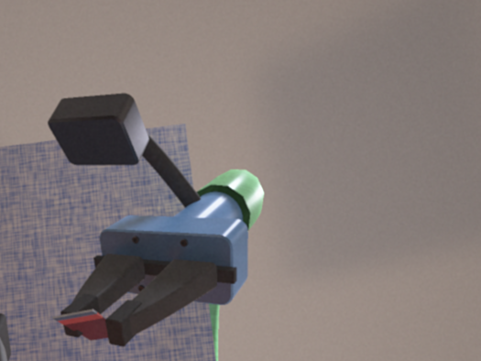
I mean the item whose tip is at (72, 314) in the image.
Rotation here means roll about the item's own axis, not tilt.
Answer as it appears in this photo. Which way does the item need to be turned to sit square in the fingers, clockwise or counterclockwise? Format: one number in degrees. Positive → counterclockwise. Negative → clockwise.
-18

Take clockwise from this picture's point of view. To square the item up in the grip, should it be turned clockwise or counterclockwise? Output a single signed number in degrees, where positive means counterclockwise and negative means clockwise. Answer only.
-18

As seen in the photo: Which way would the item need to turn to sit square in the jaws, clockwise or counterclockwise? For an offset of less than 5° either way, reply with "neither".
Clockwise

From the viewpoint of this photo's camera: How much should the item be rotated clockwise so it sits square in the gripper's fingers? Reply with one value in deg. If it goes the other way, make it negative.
+18
